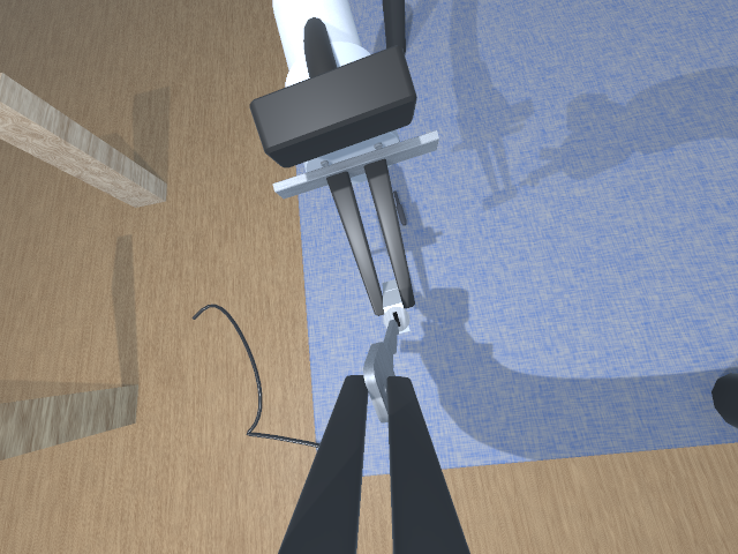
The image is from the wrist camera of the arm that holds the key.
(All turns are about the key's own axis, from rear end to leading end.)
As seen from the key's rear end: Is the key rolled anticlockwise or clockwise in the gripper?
Anticlockwise
